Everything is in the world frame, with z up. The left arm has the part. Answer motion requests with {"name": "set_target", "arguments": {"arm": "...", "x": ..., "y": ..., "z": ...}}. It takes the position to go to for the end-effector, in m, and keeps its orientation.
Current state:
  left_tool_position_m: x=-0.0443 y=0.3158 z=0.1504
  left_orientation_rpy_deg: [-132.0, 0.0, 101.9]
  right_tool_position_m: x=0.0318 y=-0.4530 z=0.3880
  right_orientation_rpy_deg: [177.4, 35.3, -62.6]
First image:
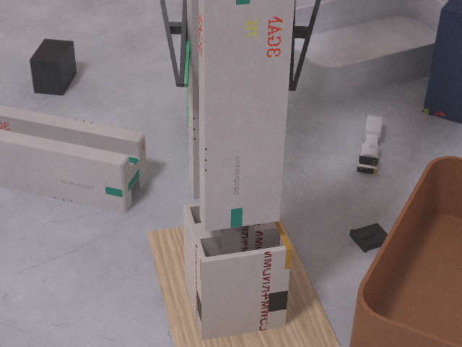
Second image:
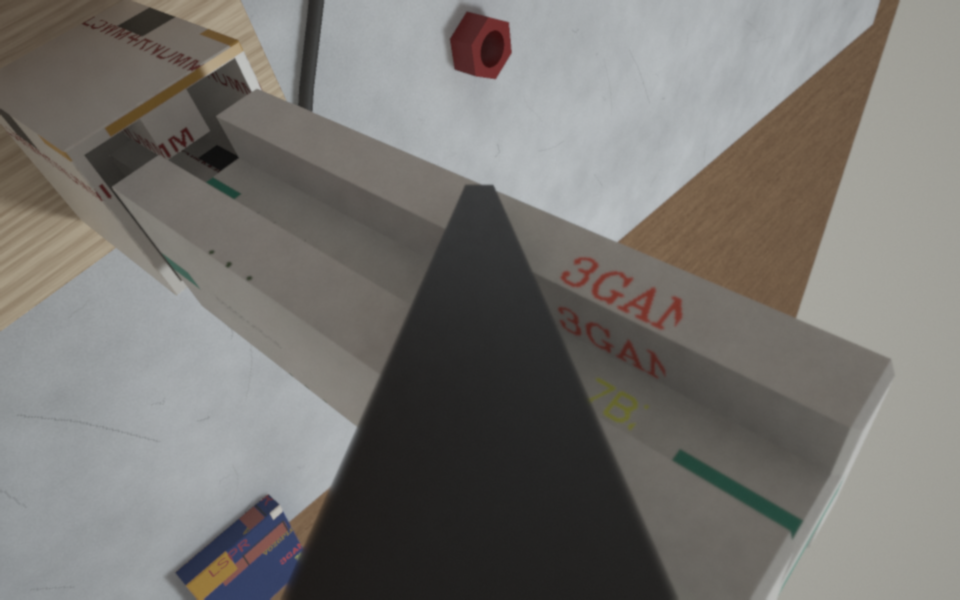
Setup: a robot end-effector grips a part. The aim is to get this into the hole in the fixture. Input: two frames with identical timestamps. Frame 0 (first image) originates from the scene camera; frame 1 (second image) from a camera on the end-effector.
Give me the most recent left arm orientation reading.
[-132.0, 0.0, 101.9]

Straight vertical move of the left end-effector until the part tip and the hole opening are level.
{"name": "set_target", "arguments": {"arm": "left", "x": -0.0443, "y": 0.3158, "z": 0.1380}}
